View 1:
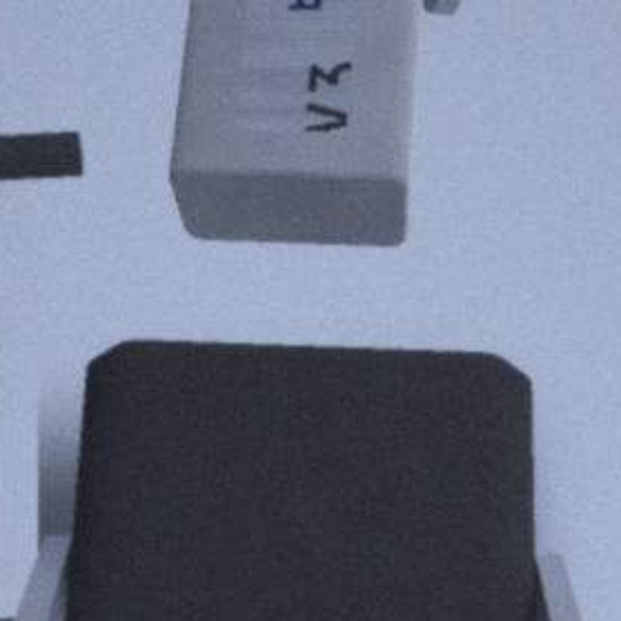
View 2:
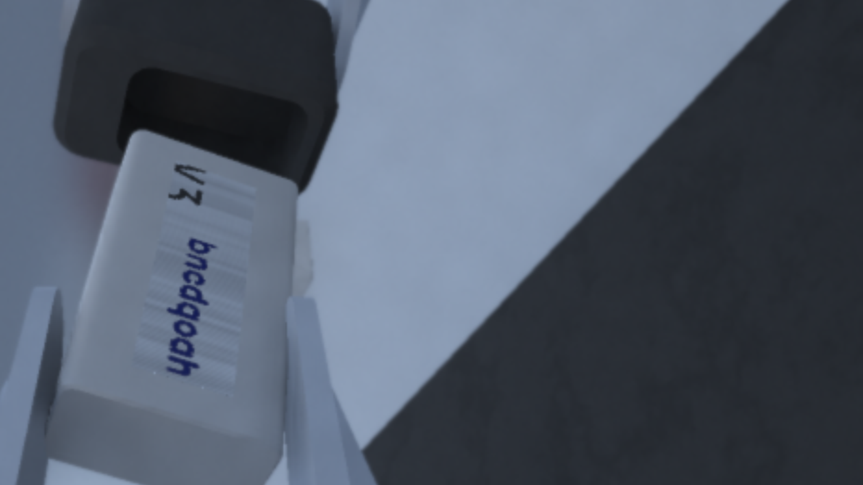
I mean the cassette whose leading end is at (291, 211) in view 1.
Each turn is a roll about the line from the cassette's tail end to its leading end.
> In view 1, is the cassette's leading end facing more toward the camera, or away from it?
toward

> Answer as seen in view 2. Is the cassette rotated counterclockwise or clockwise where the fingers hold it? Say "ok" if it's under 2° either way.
clockwise

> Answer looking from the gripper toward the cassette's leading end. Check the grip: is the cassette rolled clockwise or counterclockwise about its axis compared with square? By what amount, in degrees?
clockwise, 16°

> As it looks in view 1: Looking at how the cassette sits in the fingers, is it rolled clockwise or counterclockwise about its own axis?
counterclockwise

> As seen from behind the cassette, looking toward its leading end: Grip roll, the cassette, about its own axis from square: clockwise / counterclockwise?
clockwise
